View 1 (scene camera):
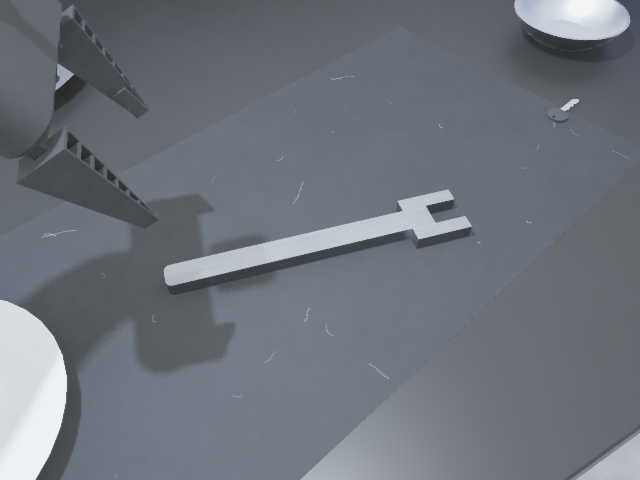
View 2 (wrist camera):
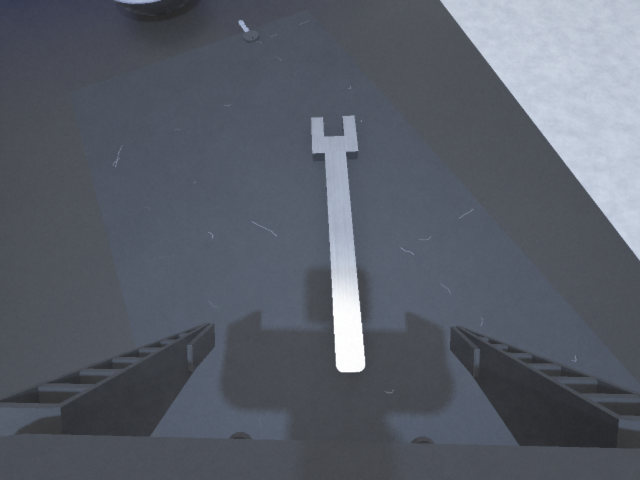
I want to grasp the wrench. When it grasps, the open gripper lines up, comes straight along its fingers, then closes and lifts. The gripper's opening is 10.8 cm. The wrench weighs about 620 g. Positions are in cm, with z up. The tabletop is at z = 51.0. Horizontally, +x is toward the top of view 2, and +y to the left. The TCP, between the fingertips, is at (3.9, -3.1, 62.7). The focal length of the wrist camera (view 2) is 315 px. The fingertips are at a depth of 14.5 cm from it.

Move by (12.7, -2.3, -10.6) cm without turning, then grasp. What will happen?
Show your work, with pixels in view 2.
Open fingertips: (295, 212) and (412, 212)
Their height above the table: 1.1 cm
Way in: clear.
The fingers overlap it by 0.5 cm from their tips.
Width at the pads: 2.1 cm
Once gripped, the pads press on it about 5° from head-on.
Weight: about 620 g
Center of mass: (339, 212)
The pads can hold that.
Answer: It's held firmly, and lifts cleanly.

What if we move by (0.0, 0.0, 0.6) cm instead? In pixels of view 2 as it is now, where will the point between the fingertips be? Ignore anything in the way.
(331, 334)

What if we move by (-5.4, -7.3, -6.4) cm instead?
(462, 451)
